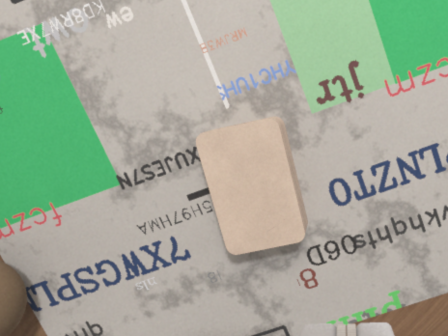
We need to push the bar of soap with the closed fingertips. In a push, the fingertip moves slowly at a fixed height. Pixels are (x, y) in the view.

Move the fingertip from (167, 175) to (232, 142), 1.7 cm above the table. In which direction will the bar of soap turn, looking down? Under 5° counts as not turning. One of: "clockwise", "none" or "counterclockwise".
clockwise
